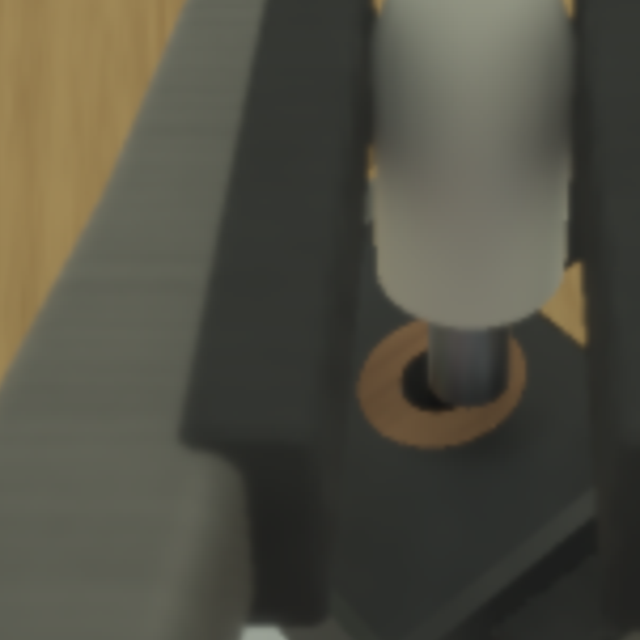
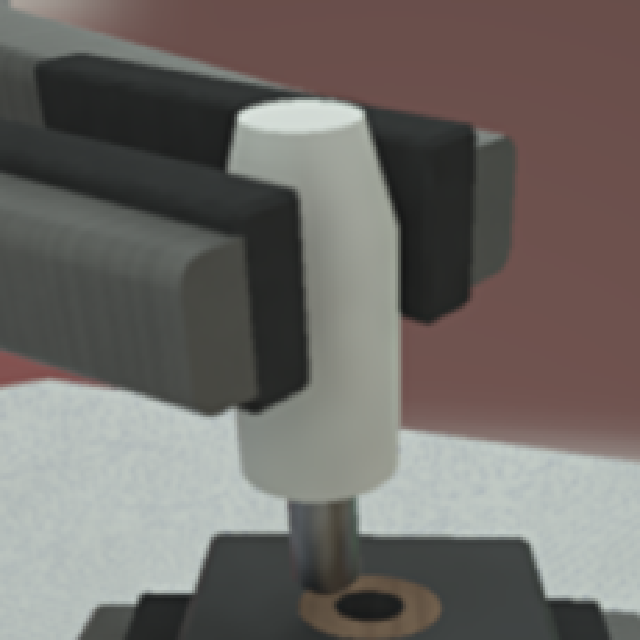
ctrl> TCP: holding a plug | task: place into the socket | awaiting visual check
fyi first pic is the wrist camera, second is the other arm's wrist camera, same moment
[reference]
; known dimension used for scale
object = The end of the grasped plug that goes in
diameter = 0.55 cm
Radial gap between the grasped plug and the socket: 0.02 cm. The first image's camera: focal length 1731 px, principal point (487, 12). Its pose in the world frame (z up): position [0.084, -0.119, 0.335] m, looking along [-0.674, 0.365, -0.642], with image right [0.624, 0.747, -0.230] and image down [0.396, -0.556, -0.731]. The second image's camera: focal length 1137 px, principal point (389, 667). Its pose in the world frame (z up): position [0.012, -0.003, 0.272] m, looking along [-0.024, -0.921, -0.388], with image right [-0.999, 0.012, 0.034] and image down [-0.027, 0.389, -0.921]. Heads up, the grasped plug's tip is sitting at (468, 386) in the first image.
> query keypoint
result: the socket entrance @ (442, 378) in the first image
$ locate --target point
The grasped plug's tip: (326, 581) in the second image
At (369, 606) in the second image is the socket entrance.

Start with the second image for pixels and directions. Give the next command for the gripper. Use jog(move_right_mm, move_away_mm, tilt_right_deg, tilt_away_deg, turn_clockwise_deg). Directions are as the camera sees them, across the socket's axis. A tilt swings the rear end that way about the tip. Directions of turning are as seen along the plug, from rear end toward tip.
jog(3.5, -0.1, 2, 10, 0)
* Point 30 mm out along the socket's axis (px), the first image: (364, 44)
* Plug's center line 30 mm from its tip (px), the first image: (473, 13)
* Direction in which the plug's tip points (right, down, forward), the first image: [-0.01, 0.84, 0.55]
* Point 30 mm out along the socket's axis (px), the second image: (375, 218)
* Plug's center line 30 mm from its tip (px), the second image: (305, 199)
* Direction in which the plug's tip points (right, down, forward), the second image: [0.01, 0.78, 0.63]
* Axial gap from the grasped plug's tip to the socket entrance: 2.2 mm
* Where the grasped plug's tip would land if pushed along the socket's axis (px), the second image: (326, 605)
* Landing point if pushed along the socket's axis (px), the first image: (473, 407)

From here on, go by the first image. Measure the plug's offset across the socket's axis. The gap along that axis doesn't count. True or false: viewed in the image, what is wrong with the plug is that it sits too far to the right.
True

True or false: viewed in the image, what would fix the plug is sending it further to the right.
False
